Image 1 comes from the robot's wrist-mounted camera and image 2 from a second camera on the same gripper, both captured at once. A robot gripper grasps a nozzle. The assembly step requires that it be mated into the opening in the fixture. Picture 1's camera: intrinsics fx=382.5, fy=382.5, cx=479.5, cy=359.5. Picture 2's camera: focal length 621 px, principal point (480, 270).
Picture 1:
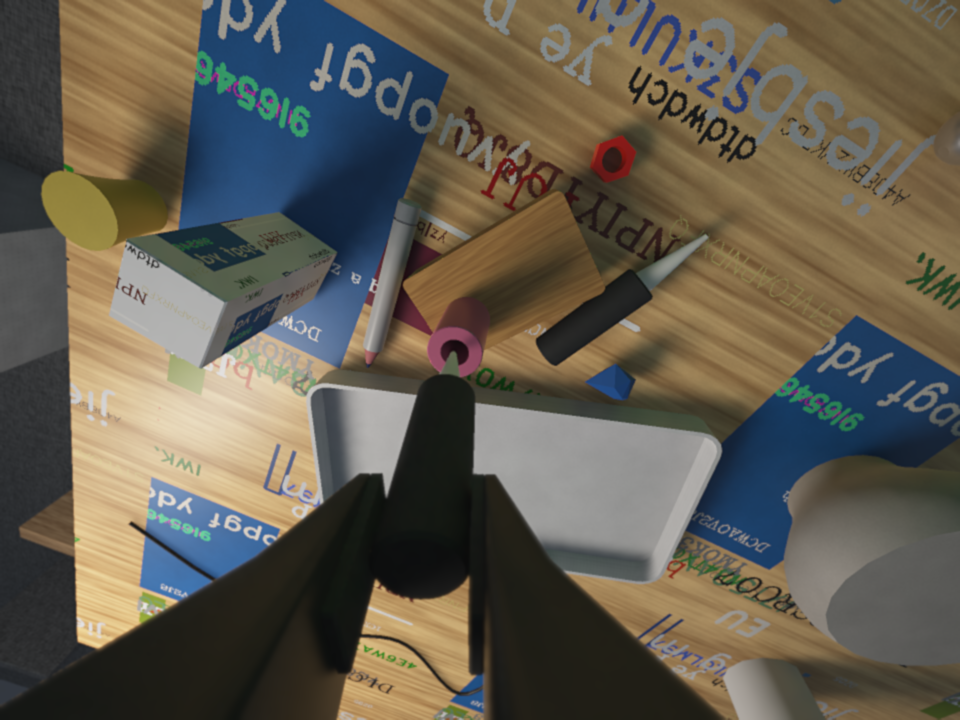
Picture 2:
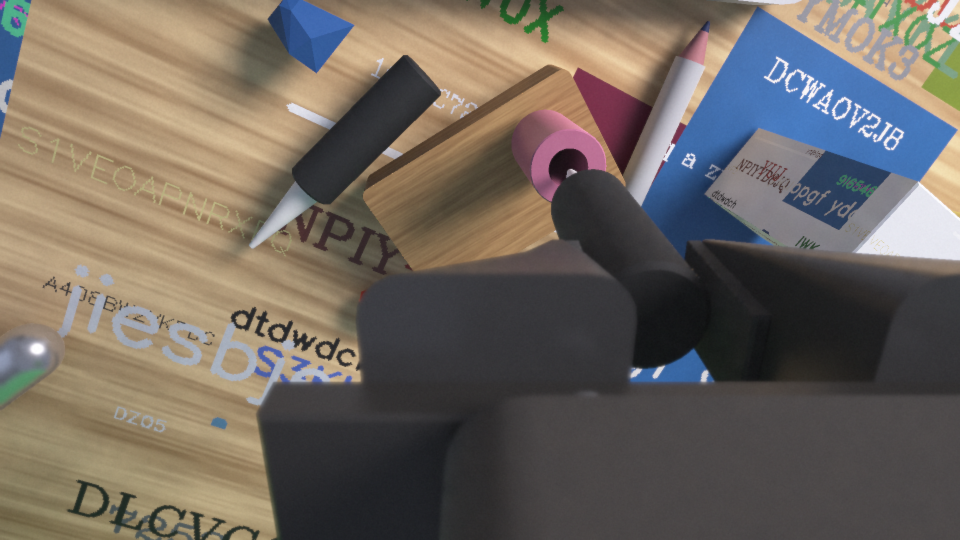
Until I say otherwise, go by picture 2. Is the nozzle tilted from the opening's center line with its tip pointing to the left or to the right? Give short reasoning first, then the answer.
Tip at (570, 172)
50 mm back along its center line: (601, 229)
If it were straight, that would be at (623, 227)
The difference has a component of 21.0 px to the left
At about 4.53 px/mm, that's 21.0 / 4.53 = 4.6 mm
Its rear end leans asin(4.6 / 50) = 5° that way, so its tip points to the right
Answer: Right
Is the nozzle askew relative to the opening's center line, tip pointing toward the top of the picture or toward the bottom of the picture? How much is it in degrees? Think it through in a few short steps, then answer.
Tip at (570, 172)
50 mm back along its center line: (601, 229)
If it were straight, that would be at (623, 227)
The difference has a component of 1.6 px toward the bottom of the picture
At about 4.42 px/mm, that's 1.6 / 4.42 = 0.4 mm
Its rear end leans asin(0.4 / 50) = 0° that way
Answer: 0 degrees
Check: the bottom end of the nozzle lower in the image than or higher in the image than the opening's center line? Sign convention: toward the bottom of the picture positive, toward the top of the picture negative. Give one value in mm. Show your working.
Tip at (570, 172), opening at (568, 168)
Gap along the axis ≈ 2.7 mm
Pushed straight in, it lands at (568, 170)
Its miss has a component of 2.3 px toward the bottom of the picture
Scale that way ≈ 3.36 px/mm
Offset = 2.3 / 3.36 = 0.7 mm
Answer: 0.7
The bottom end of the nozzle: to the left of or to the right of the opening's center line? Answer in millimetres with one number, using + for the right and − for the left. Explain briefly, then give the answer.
Tip at (570, 172), opening at (568, 168)
Gap along the axis ≈ 2.7 mm
Pushed straight in, it lands at (568, 170)
Its miss has a component of 0.3 px to the right
Scale that way ≈ 3.35 px/mm
Offset = 0.3 / 3.35 = 0.1 mm
Answer: 0.1
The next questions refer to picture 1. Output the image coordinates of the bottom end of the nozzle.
(453, 354)
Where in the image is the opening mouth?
(454, 352)
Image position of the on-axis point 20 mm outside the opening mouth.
(445, 376)
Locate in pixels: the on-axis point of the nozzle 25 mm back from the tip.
(448, 385)
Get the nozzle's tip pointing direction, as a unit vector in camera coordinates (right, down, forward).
[0.01, -0.44, 0.90]
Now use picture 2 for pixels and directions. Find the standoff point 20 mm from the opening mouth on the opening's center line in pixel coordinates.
(585, 185)
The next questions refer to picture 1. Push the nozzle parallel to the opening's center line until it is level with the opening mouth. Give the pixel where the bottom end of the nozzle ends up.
(454, 351)
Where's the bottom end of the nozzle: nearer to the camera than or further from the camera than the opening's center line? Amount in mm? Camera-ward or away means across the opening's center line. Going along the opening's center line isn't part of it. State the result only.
Nearer, 0.6 mm
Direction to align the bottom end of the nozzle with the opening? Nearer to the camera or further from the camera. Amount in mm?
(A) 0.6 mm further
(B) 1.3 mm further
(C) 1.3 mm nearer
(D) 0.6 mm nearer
A
